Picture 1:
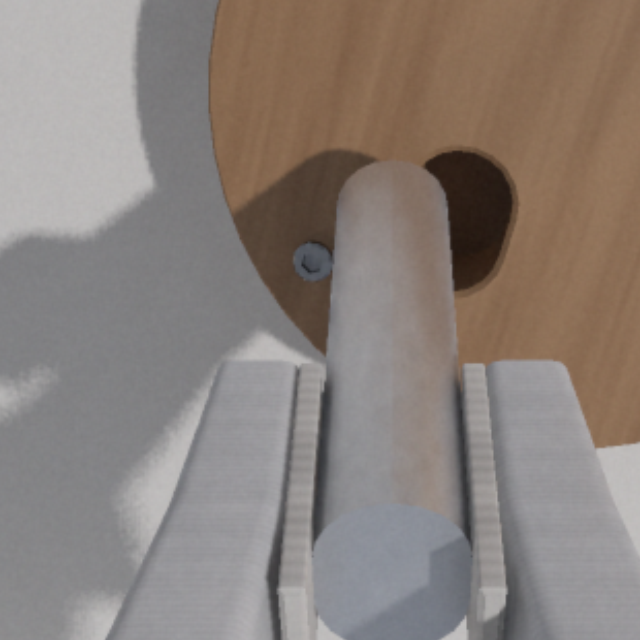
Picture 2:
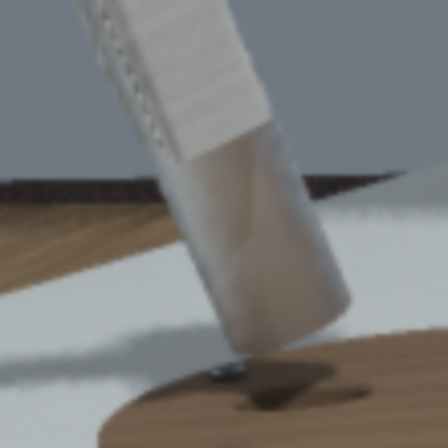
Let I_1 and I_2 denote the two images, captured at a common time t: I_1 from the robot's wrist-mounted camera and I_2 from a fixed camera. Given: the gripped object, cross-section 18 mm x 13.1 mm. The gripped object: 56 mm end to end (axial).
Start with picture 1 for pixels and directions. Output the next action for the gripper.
Swing the gripped object's back end 8 degrees to the left and 19 degrees toward the top of the picture, pivoting on its tip. Roll it 14 degrees clockwise, as seen from its back end. Move the gripped object 6.5 mm to the right and 1.4 mm toward the bottom of the picture. Then slide it straight in.
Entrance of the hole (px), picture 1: [453, 224]
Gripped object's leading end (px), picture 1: [392, 227]
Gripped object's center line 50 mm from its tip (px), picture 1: [392, 530]
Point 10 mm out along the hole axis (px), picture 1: [445, 242]
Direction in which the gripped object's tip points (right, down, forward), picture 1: [0.00, -0.62, 0.78]
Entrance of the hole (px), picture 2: [301, 396]
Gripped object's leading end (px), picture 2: [291, 322]
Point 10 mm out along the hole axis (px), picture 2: [294, 323]
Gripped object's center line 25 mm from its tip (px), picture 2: [223, 164]
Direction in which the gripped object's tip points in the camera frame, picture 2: [0.36, 0.88, 0.32]
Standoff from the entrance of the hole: 8.8 mm
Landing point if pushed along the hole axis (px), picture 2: [298, 385]
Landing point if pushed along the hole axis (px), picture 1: [402, 211]
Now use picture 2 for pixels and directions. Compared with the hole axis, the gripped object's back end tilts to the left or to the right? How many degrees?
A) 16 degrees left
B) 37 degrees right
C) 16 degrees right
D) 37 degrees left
A
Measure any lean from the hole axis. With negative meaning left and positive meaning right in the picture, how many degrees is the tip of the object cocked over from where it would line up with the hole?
16°
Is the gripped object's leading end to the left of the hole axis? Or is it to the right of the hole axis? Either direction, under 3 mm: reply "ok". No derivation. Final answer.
ok
